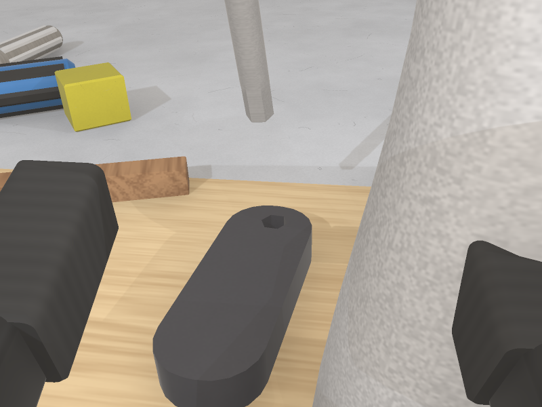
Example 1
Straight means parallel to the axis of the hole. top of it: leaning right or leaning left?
left
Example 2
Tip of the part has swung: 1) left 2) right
2
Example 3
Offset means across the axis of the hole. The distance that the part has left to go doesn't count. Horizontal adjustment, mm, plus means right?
2.6 mm
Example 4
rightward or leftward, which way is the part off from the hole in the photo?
leftward
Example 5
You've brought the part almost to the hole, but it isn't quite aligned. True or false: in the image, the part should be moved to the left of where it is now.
False
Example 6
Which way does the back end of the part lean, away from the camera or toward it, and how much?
Toward the camera, 16 degrees.
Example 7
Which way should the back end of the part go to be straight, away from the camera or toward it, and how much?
Away from the camera, 16 degrees.
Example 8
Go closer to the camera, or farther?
Farther.
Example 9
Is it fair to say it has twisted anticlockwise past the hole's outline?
Yes
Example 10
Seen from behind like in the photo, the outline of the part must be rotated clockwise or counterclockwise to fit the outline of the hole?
clockwise
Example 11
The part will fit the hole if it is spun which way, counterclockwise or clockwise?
clockwise
